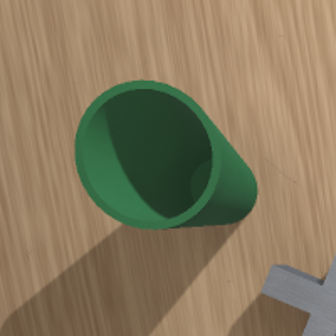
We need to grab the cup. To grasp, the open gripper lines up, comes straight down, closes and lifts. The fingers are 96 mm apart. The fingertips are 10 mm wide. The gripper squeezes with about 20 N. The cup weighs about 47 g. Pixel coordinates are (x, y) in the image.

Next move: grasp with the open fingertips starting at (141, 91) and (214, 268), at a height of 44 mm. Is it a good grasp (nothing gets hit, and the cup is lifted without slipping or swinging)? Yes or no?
Yes
